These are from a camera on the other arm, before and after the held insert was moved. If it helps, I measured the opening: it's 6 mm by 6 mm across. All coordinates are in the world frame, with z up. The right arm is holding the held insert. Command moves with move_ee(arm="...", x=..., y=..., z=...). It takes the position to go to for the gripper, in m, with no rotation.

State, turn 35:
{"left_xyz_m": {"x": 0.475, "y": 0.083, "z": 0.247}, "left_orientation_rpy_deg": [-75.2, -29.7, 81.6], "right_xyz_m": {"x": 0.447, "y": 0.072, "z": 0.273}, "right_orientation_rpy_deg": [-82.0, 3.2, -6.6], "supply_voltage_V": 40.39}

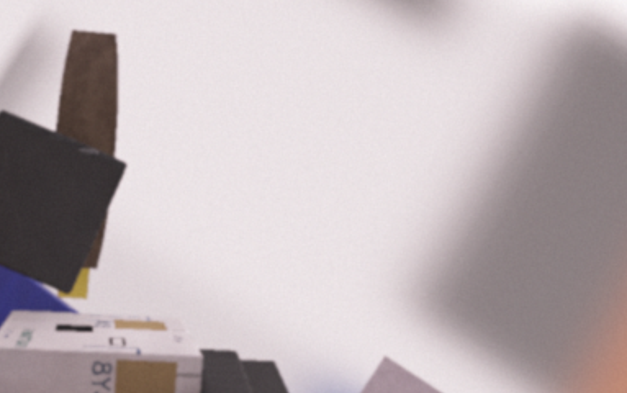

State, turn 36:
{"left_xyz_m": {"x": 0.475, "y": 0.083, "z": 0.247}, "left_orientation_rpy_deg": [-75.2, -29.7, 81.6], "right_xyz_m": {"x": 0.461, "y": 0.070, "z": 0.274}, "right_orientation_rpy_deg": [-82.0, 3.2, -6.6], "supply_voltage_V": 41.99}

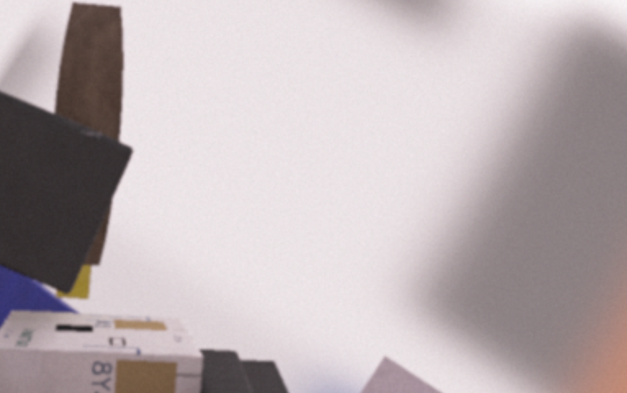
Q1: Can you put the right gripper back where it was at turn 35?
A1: move_ee(arm="right", x=0.447, y=0.072, z=0.273)
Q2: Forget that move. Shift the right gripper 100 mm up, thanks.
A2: move_ee(arm="right", x=0.461, y=0.070, z=0.374)
